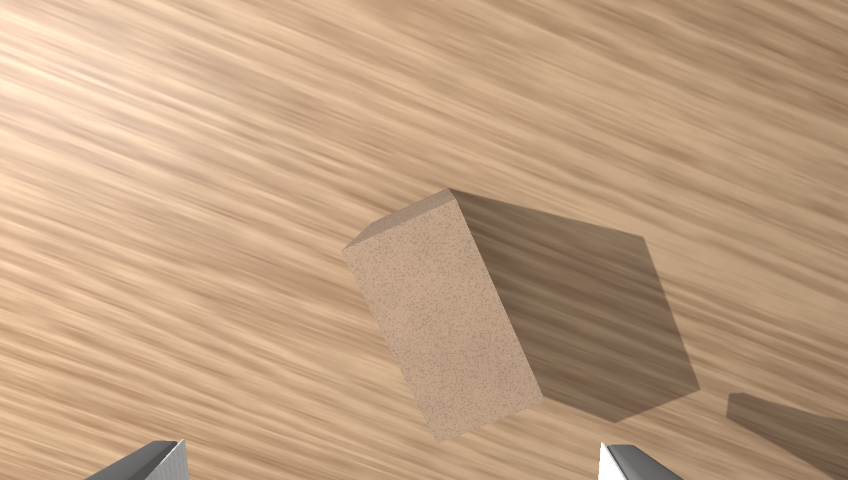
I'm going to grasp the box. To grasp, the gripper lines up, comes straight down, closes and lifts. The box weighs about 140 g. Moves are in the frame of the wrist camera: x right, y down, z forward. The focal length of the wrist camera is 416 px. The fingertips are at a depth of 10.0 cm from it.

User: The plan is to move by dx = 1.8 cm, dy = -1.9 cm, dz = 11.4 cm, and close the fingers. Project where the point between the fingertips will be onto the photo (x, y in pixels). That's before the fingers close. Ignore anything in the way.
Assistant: (443, 309)

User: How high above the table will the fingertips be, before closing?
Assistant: 7.5 cm

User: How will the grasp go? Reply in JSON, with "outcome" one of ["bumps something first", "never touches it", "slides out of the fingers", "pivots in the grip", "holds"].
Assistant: {"outcome": "holds"}
